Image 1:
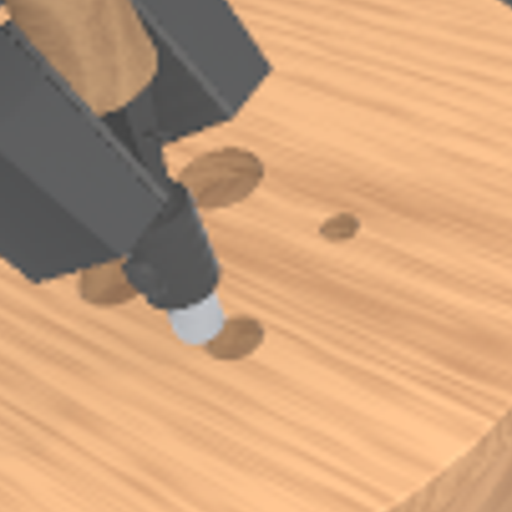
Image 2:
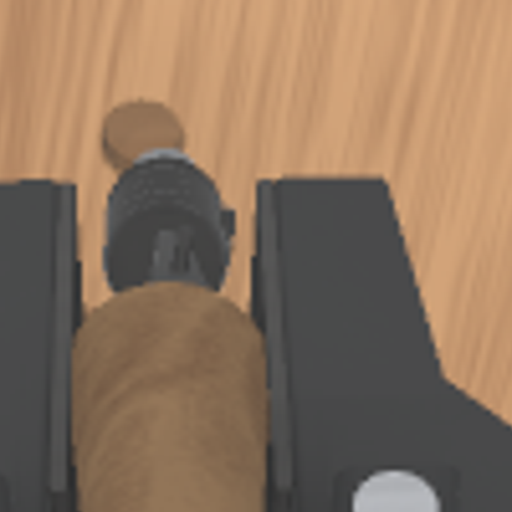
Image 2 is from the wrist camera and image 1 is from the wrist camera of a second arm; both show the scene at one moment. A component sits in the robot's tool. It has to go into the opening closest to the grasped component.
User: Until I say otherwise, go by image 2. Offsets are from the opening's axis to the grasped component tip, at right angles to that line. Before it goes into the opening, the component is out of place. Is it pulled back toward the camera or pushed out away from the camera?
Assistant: Pushed out

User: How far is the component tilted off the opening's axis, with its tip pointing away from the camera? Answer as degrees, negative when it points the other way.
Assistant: -1

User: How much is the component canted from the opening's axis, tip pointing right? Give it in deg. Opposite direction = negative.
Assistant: -1

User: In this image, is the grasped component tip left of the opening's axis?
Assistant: No

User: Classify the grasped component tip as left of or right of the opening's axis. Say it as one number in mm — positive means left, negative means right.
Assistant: -2
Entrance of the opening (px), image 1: [233, 336]
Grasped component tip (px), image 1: [200, 325]
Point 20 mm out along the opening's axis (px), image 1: [187, 206]
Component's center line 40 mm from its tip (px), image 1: [82, 42]
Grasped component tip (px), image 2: [163, 181]
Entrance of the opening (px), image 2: [141, 141]
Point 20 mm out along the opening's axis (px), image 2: [137, 222]
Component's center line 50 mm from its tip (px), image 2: [171, 493]
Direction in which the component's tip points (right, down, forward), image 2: [-0.02, -0.38, 0.92]
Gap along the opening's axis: 3 mm
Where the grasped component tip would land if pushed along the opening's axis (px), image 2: [163, 170]
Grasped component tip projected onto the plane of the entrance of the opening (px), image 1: [206, 341]
